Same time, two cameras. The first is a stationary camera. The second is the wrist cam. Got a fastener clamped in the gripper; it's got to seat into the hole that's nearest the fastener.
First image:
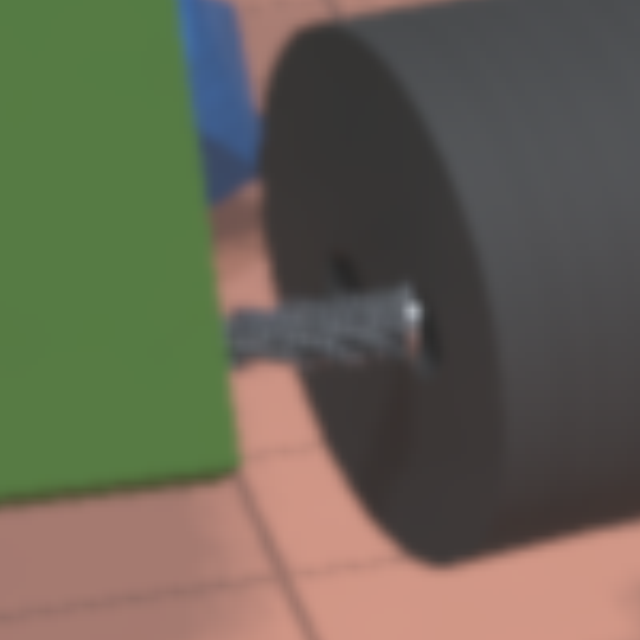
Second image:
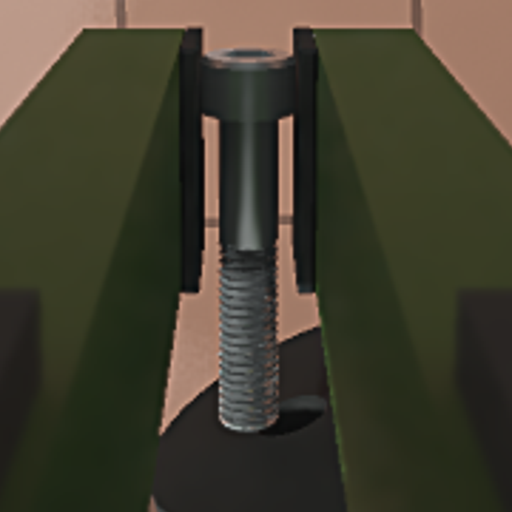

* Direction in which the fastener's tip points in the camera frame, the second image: [0.00, 0.99, 0.17]
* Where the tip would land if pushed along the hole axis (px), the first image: [435, 315]
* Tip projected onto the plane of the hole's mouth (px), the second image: [255, 436]
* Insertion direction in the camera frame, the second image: [0.33, 0.93, 0.15]
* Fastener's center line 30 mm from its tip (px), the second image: [248, 124]
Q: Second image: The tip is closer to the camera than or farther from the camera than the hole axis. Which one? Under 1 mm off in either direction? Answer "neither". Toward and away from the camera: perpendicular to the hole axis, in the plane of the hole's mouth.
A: Closer
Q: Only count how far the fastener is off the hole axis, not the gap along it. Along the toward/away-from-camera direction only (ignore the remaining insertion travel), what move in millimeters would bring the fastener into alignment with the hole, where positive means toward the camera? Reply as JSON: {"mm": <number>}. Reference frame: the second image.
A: {"mm": -2}
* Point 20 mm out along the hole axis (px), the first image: [189, 383]
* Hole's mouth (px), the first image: [418, 332]
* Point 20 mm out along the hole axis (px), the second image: [226, 235]
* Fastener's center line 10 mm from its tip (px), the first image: [286, 334]
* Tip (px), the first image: [412, 320]
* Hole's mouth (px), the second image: [290, 415]
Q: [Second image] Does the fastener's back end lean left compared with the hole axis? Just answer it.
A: No
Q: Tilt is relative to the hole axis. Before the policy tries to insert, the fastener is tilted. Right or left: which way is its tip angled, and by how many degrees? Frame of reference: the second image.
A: Left, 19 degrees
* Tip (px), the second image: [248, 418]
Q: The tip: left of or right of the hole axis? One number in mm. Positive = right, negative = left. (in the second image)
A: -4
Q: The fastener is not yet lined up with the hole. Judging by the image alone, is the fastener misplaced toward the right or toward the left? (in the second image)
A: Toward the left
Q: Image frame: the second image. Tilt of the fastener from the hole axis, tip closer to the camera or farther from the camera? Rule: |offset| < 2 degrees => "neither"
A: Farther
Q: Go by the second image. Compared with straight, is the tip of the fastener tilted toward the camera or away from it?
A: The tip is tilted 3° away from the camera.
